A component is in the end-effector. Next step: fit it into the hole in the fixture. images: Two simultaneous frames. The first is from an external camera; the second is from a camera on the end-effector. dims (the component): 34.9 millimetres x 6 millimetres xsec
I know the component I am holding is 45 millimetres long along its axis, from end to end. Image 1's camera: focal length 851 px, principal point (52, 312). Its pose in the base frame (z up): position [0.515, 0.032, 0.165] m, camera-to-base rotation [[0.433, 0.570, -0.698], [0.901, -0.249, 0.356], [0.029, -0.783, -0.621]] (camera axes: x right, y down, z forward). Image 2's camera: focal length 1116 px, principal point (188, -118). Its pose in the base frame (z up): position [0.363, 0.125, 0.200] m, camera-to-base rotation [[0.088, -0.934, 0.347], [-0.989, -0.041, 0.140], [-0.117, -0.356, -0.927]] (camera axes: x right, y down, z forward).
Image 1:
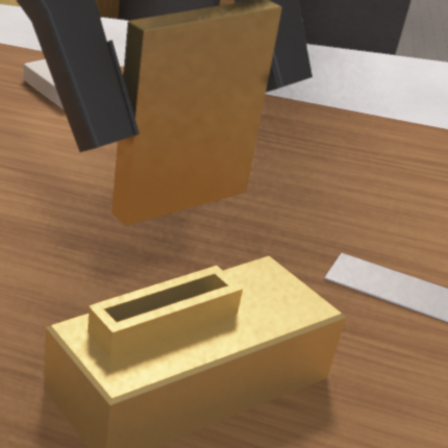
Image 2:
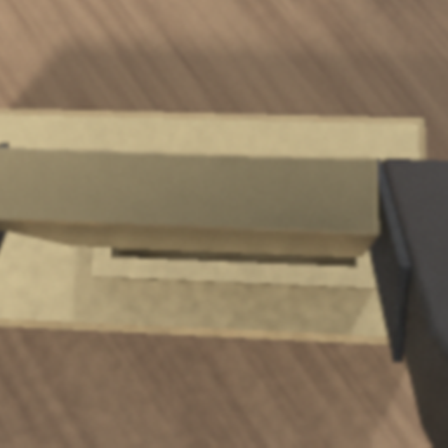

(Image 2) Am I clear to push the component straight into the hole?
Yes. It's lined up and straight, so push it straight in.
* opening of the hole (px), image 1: (167, 297)
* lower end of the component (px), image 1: (180, 203)
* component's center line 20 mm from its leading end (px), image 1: (191, 126)
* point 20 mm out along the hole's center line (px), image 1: (176, 232)
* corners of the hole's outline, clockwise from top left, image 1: (103, 308), (214, 273), (229, 285), (116, 323)
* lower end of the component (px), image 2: (215, 225)
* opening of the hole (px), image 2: (232, 239)
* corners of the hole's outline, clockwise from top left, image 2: (113, 211), (356, 220), (357, 267), (110, 257)
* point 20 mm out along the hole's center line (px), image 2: (220, 229)
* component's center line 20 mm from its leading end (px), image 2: (196, 212)
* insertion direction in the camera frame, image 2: [0.12, 0.36, 0.93]
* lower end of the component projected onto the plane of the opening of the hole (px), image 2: (233, 239)
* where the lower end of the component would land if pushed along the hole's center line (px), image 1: (167, 297)
